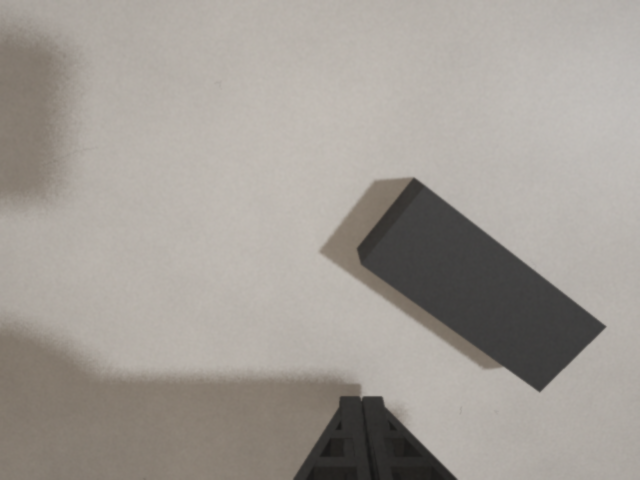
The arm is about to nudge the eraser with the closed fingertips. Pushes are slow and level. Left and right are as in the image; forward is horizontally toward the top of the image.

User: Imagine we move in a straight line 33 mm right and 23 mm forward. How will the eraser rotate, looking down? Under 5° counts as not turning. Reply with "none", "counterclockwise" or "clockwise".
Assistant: counterclockwise
